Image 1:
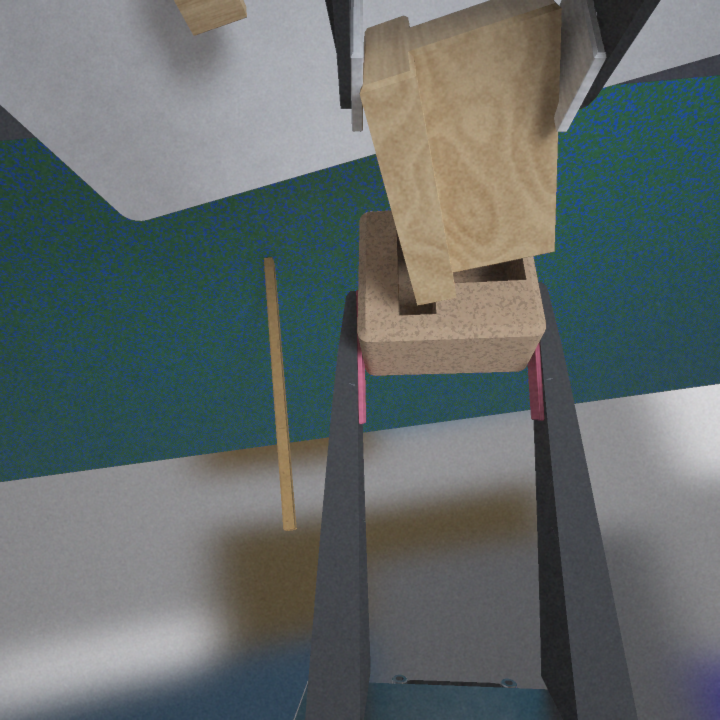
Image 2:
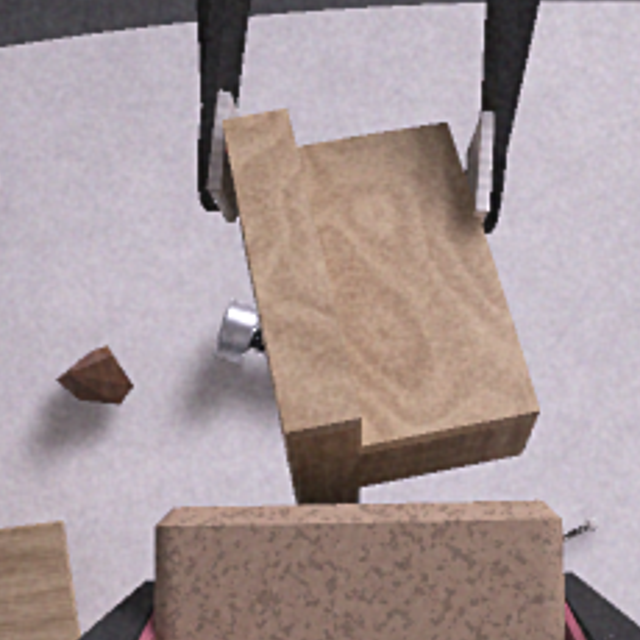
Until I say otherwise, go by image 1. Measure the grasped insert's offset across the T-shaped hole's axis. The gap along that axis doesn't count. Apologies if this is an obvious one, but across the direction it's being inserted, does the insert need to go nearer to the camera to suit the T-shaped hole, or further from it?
further
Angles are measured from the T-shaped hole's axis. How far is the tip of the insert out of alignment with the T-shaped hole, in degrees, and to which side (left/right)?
14 degrees, right
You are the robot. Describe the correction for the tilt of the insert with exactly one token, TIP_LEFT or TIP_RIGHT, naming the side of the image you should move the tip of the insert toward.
TIP_LEFT
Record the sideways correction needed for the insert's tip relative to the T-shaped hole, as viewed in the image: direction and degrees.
Left, 14°
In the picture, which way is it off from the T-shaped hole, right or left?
right
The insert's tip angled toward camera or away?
toward
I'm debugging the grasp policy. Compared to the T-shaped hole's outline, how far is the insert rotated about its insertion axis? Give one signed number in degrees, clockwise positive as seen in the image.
-2°
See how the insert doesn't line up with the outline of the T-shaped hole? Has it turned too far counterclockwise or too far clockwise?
counterclockwise
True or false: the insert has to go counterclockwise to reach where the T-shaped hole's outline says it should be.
False.
